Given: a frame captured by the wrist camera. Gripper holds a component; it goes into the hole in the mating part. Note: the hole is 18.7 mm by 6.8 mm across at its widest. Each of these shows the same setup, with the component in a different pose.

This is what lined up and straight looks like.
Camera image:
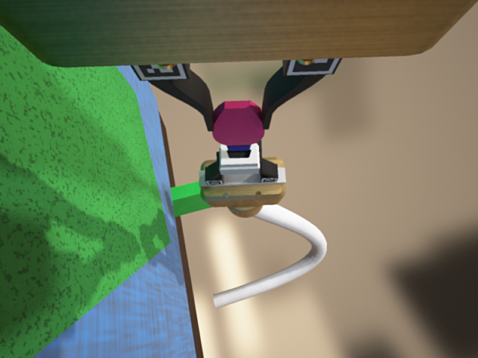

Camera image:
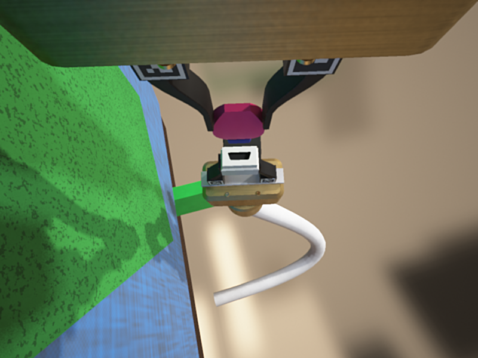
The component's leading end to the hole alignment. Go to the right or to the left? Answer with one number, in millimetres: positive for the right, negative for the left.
0
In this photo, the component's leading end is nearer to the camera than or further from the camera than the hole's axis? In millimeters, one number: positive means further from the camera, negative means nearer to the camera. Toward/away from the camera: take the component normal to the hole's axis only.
3
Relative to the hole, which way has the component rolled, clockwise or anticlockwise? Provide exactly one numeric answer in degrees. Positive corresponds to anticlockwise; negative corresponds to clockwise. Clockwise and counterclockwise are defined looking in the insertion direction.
0
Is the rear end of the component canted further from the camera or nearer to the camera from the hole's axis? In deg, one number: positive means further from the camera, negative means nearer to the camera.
-7
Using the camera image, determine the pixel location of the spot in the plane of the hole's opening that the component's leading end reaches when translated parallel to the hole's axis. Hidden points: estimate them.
(239, 152)

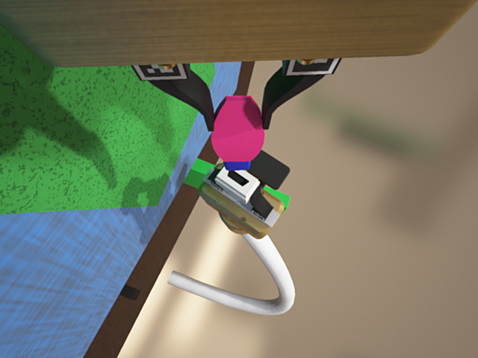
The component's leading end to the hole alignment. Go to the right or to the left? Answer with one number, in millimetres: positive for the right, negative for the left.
0
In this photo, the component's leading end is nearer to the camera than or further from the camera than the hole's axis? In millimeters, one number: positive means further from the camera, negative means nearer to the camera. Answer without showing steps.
0
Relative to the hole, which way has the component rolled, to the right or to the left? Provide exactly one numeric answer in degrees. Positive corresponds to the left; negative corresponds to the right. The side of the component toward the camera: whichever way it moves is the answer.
-37
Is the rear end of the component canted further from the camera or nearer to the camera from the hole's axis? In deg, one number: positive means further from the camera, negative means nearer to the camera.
20
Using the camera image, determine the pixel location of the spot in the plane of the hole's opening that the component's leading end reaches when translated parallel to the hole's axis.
(237, 177)

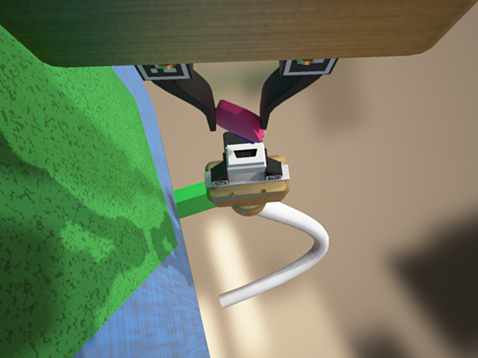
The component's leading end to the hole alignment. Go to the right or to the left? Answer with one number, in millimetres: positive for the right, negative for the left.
1
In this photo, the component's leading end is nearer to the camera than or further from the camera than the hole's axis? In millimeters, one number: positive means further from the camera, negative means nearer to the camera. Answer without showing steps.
4
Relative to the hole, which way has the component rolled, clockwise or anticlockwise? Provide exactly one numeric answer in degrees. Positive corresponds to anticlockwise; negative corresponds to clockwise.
-31
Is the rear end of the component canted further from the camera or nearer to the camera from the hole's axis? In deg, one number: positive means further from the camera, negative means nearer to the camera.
-10
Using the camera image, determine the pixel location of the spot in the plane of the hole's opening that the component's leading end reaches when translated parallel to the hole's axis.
(245, 148)

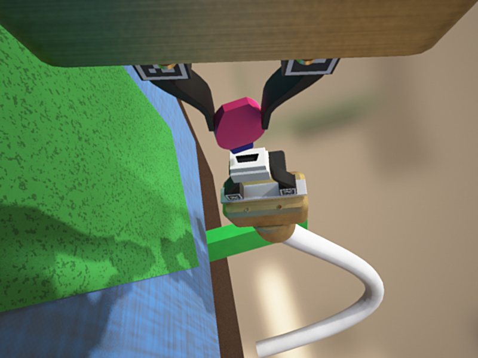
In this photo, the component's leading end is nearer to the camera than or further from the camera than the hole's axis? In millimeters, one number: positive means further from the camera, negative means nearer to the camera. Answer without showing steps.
-4
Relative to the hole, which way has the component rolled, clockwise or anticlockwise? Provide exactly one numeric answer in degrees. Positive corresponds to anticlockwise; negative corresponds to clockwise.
16
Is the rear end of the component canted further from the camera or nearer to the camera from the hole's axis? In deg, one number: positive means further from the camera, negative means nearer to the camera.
-11
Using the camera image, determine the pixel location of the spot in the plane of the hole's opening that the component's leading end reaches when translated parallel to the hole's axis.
(247, 162)

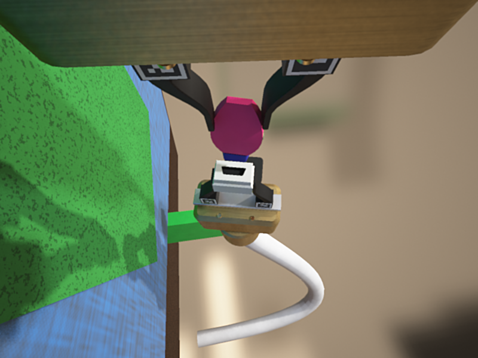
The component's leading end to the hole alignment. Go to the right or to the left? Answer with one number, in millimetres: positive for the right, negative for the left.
-2
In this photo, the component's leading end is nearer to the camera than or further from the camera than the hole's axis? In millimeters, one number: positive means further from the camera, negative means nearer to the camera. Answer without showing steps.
1
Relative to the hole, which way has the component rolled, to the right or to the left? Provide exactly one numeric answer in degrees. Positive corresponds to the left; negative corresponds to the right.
2
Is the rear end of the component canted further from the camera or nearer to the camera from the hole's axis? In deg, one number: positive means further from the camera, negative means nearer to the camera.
3
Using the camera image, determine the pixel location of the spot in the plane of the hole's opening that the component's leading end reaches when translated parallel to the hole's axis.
(235, 169)

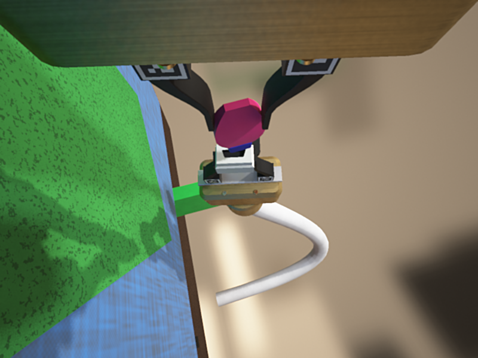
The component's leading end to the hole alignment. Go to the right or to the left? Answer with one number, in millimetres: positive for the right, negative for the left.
-5
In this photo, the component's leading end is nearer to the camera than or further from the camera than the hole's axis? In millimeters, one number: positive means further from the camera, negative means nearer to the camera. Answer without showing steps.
-3
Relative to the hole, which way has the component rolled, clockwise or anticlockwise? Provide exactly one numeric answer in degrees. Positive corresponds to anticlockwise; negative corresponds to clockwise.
13
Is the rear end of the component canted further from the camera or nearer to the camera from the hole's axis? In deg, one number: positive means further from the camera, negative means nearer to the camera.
0
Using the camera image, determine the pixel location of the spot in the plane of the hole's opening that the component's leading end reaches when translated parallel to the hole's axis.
(240, 156)

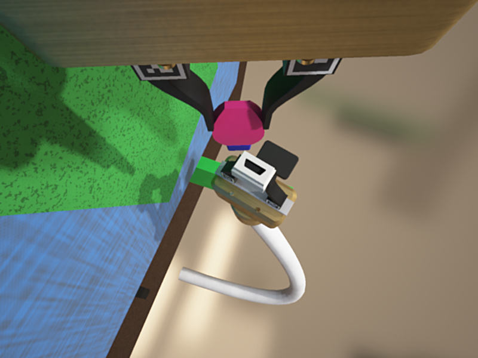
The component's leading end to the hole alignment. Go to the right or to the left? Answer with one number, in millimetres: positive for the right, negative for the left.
12
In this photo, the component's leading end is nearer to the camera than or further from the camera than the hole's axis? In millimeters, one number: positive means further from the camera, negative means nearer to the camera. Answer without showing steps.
7
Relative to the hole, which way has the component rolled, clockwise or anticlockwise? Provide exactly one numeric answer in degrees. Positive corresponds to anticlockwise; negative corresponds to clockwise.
34
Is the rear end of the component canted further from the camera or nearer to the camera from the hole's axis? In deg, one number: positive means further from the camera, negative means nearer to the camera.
0
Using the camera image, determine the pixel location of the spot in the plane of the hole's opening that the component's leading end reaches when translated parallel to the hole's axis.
(239, 158)
